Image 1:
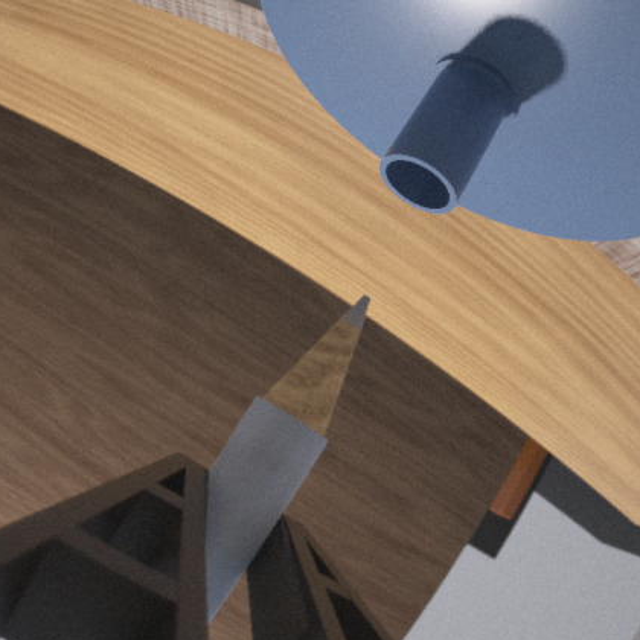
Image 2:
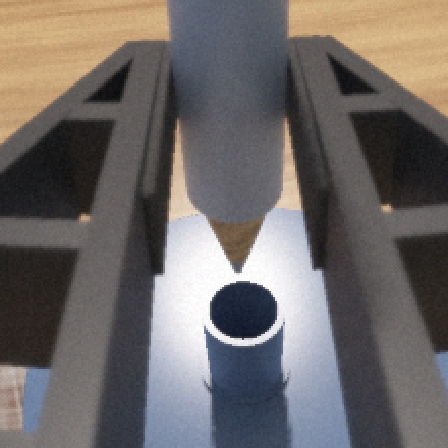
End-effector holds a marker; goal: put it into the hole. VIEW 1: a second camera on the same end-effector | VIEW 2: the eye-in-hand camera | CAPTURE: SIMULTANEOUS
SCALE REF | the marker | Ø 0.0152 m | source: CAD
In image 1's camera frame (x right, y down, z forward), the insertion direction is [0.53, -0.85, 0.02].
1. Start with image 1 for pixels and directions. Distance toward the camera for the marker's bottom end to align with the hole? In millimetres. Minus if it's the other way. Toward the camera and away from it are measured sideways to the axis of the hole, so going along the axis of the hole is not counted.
-8.1
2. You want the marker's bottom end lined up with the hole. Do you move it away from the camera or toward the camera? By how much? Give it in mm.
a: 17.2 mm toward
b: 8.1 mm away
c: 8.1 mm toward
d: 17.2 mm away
b
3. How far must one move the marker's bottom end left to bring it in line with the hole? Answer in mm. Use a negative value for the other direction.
3.1
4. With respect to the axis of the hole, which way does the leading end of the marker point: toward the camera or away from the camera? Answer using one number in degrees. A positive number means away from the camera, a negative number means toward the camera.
0
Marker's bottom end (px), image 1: [367, 297]
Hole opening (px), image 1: [417, 185]
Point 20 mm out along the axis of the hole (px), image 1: [375, 253]
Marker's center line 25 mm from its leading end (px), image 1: [297, 410]
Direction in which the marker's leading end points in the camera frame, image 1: [0.53, -0.85, 0.02]
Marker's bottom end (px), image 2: [238, 271]
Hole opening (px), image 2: [243, 309]
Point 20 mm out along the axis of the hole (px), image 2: [241, 265]
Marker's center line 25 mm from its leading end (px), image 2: [234, 190]
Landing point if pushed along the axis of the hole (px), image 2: [241, 342]
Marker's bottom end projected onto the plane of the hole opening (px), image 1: [439, 175]
